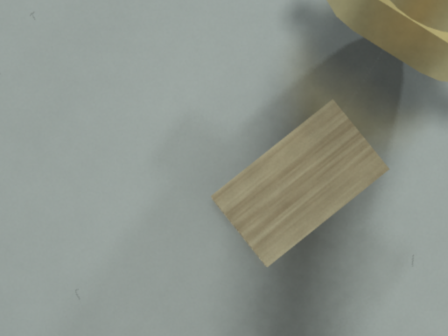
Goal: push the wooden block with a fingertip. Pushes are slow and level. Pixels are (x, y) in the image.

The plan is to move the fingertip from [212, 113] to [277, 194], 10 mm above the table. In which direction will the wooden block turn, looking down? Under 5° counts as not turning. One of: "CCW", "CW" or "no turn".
CCW
